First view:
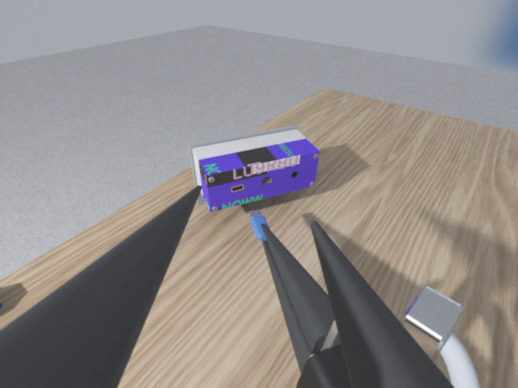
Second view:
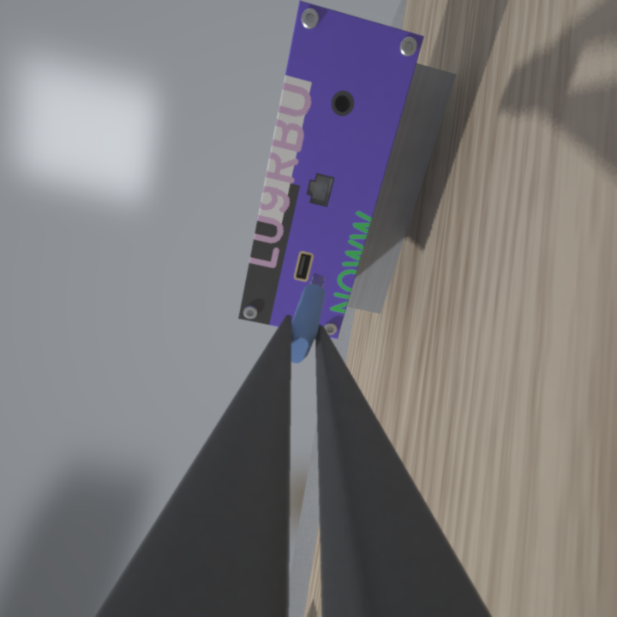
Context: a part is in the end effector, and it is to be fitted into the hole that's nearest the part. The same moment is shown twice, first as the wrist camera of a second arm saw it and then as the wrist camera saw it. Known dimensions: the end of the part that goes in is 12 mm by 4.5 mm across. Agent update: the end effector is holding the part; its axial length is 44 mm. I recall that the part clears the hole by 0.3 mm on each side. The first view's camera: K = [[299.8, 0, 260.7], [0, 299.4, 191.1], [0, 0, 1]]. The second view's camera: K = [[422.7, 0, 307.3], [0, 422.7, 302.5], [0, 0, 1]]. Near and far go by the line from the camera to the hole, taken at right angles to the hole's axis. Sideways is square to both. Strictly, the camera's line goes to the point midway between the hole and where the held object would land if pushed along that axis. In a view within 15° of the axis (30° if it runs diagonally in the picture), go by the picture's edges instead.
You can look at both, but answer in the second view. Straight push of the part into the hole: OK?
No. Tilt the part's back end 9° right and 6° toward the camera, pivoting on its tip. Turn it 6° counterclockwise, as seen from its back end. Shift the part 4 mm left and 3 mm away from the camera. Then push it straight in.
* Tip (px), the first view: (254, 212)
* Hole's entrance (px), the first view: (237, 188)
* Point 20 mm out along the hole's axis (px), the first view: (243, 198)
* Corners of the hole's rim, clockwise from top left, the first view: (232, 187), (242, 185), (242, 188), (232, 191)
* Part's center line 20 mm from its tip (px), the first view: (259, 223)
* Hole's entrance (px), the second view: (303, 266)
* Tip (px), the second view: (314, 287)
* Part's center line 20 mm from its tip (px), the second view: (307, 312)
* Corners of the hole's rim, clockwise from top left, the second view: (301, 252), (311, 255), (305, 279), (295, 277)
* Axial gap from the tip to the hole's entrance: 42 mm
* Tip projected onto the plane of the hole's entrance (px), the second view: (311, 259)
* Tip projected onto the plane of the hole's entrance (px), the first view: (241, 189)
